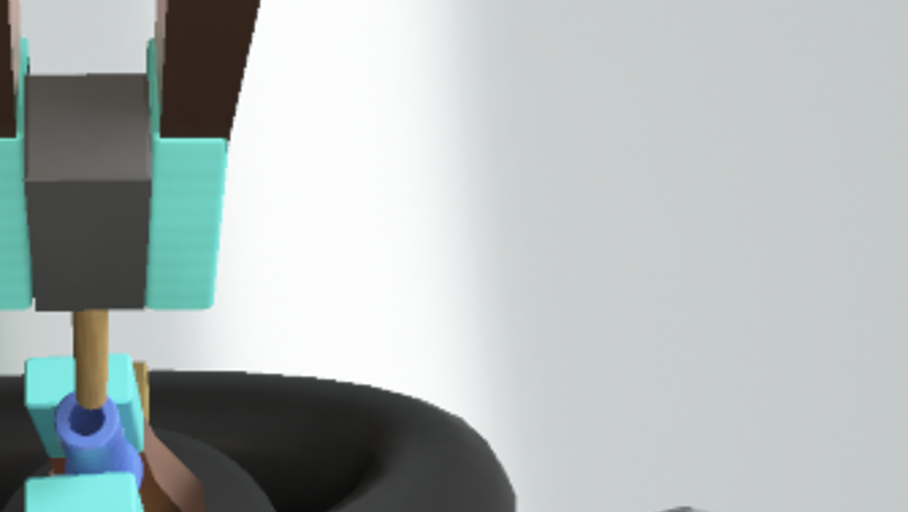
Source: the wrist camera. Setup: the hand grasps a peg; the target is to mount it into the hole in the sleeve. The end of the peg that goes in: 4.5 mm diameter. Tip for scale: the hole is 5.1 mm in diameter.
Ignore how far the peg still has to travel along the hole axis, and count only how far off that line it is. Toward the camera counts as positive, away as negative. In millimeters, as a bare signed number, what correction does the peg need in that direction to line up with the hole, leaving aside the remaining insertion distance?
2.1
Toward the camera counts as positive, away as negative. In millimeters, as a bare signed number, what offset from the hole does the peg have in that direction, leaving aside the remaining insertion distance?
-2.1
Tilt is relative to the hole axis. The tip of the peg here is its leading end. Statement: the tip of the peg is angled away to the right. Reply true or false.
false
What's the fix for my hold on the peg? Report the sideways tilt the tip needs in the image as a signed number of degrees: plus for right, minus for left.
6°
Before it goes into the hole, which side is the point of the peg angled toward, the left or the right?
It's angled toward the left.
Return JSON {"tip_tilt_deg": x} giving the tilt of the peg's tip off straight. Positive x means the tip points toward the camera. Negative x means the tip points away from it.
{"tip_tilt_deg": 2}
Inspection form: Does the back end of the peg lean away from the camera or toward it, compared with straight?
The back end leans 2° away from the camera.
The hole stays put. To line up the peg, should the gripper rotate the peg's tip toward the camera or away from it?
Rotate the tip 2° away from the camera.
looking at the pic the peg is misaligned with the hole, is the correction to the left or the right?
to the left
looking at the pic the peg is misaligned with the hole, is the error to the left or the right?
to the right
